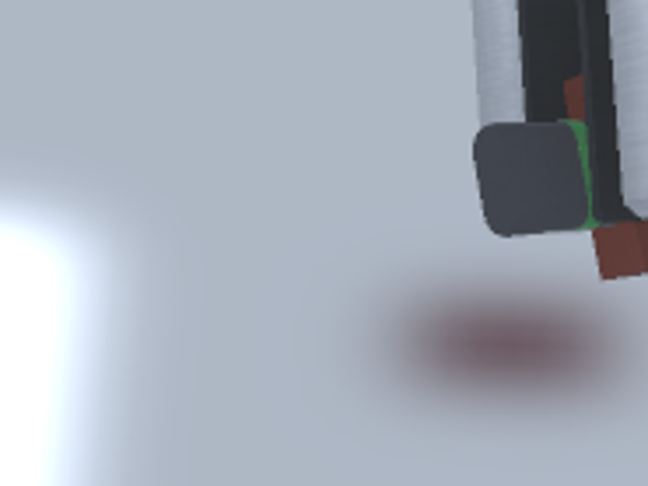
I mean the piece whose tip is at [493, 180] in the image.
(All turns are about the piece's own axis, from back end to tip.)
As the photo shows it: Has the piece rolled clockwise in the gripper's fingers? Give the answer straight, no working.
No
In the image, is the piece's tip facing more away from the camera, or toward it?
Toward
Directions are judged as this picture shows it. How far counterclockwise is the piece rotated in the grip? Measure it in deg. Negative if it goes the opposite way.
7
